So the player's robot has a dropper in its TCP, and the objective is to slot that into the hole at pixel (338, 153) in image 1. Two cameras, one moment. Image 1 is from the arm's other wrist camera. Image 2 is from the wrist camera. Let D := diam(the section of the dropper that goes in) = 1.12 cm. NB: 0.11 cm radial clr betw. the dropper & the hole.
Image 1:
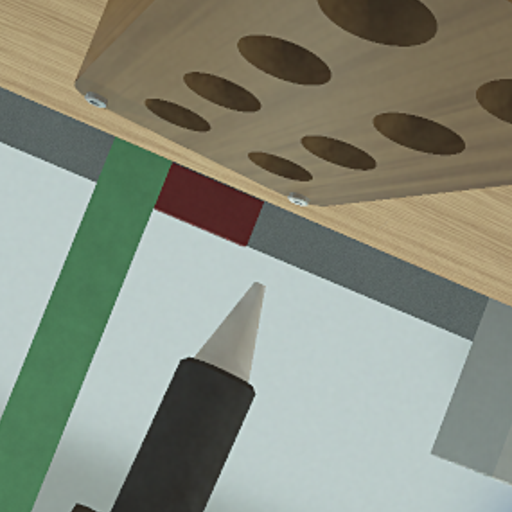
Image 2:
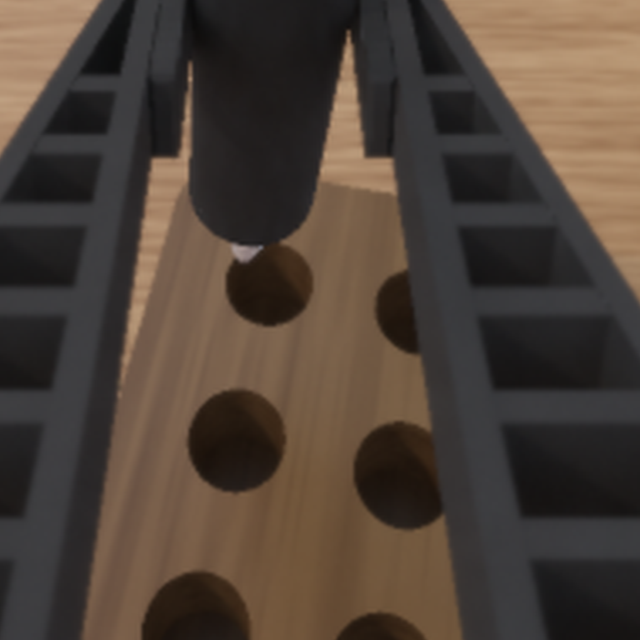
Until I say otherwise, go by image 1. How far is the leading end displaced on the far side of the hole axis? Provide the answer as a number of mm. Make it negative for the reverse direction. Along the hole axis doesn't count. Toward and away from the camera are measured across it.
14

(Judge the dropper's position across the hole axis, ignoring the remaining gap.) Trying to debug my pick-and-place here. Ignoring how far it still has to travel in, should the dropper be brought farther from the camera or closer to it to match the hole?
Closer

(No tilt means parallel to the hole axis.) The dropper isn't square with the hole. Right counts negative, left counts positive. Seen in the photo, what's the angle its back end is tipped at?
3°

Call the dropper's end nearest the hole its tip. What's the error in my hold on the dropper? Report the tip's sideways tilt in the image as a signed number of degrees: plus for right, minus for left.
3°

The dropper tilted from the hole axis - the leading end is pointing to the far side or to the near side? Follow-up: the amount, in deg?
5° to the far side
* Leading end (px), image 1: [259, 284]
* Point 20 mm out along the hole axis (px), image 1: [295, 262]
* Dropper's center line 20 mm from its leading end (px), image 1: [215, 382]
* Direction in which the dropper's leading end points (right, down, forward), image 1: [0.42, -0.90, 0.13]
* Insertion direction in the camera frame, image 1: [0.37, -0.93, 0.05]
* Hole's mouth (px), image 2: [236, 439]
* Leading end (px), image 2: [244, 253]
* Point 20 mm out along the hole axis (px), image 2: [233, 376]
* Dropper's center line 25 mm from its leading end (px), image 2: [255, 161]
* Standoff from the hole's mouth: 24 mm
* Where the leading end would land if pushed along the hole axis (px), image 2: [247, 335]
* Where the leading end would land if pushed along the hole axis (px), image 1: [306, 165]
